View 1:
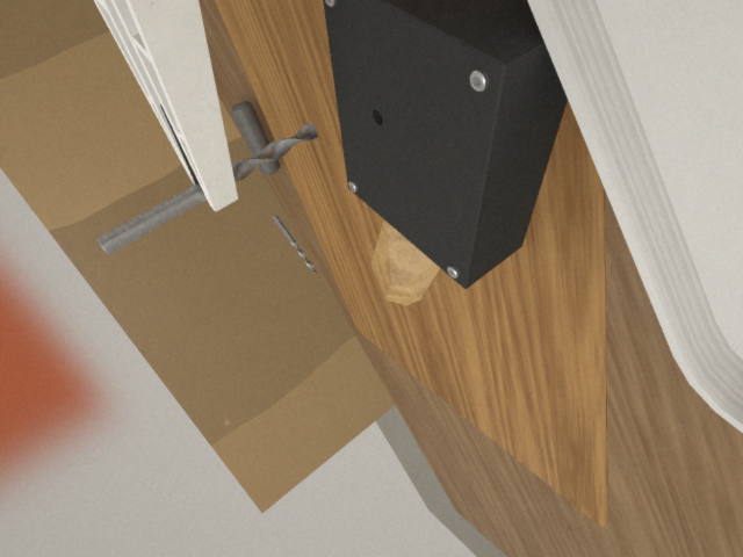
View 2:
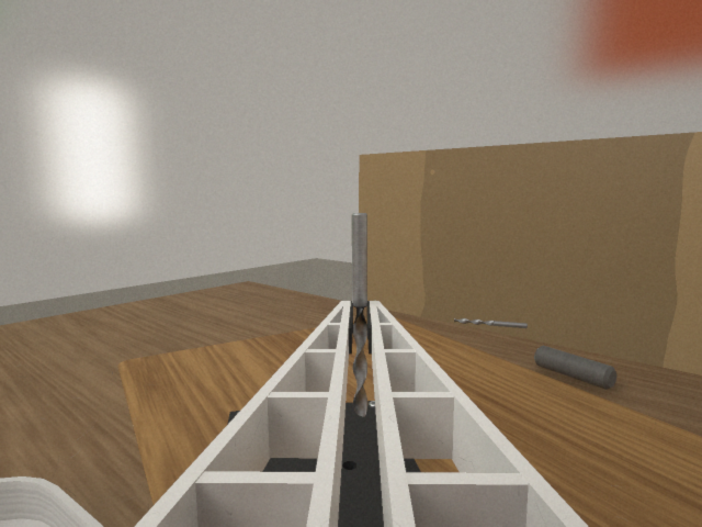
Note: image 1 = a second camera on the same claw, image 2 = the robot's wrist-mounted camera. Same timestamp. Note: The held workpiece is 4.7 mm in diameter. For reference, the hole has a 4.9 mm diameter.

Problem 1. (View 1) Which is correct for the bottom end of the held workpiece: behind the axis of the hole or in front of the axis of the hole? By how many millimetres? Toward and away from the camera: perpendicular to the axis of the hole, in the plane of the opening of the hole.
in front, 1.3 mm
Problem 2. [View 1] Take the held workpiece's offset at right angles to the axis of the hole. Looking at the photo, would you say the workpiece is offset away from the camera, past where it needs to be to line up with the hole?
No
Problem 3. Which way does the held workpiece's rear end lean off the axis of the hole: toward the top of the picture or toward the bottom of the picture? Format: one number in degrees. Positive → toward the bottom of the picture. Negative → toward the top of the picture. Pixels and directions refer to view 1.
1
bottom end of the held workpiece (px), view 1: (314, 129)
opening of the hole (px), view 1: (377, 117)
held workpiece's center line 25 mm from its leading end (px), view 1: (238, 171)
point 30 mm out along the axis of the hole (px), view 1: (295, 162)
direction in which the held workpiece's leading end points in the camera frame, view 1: [0.77, -0.55, 0.32]
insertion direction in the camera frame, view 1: [0.78, -0.54, 0.33]
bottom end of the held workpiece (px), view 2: (360, 413)
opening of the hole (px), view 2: (349, 465)
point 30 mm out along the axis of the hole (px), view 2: (349, 380)
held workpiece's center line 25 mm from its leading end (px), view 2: (360, 337)
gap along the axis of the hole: 20.7 mm
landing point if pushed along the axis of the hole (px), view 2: (359, 473)
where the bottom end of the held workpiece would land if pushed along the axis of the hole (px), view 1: (371, 99)
